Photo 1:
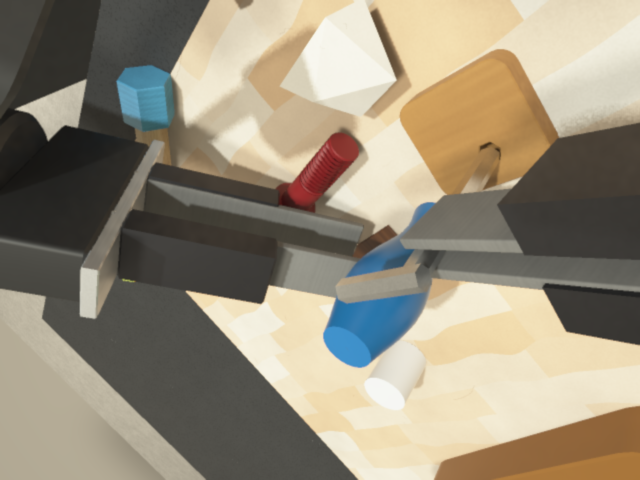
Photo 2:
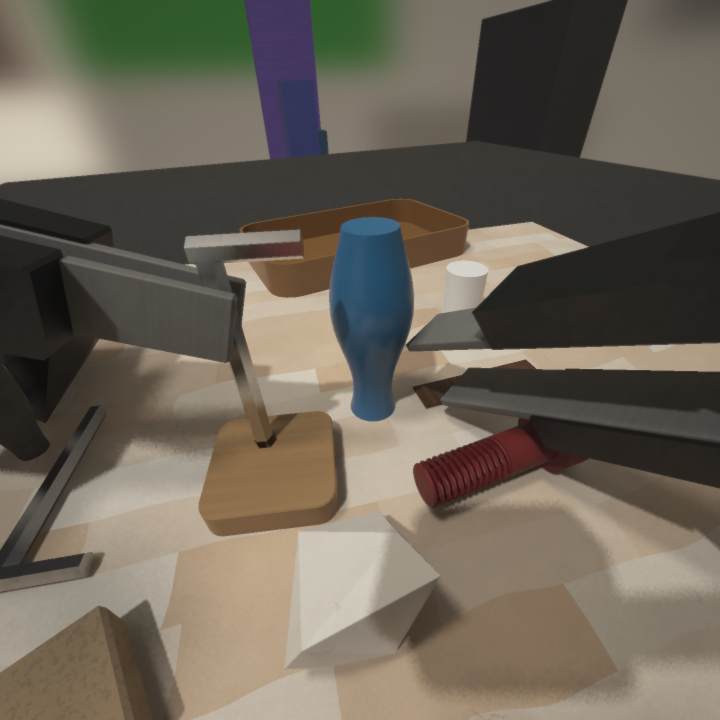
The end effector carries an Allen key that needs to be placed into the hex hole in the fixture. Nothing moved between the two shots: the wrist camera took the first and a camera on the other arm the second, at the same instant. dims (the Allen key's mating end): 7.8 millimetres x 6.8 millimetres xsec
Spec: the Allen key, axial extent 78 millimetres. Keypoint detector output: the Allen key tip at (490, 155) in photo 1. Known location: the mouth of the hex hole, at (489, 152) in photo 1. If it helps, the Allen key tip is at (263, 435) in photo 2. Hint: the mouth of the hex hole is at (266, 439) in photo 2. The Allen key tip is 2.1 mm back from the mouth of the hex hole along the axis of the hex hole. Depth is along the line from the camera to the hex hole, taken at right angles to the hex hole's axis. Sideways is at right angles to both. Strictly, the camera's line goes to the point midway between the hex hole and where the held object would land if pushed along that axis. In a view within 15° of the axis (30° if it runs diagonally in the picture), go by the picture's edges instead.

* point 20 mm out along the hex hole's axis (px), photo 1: (472, 178)
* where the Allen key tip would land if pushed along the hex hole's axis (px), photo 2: (264, 439)
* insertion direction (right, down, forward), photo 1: [0.53, -0.55, 0.64]
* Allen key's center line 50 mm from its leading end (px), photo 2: (229, 327)
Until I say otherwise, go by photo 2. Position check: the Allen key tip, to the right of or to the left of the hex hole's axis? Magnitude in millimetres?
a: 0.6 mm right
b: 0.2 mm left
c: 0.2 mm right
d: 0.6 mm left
d
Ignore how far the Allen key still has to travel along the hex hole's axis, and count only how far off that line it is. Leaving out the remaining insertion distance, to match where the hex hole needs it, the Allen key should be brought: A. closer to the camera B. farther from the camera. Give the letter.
A
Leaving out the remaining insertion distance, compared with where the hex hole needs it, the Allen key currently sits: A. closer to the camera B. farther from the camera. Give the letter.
B
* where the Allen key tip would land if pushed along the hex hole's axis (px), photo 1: (491, 152)
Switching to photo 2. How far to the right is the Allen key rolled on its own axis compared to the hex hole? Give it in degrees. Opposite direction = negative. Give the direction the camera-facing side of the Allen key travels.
-4
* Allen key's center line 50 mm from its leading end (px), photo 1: (443, 230)
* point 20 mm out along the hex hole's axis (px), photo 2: (255, 403)
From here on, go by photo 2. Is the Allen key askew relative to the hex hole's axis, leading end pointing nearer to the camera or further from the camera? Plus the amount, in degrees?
nearer, 1°
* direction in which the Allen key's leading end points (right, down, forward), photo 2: [0.04, 0.80, 0.60]
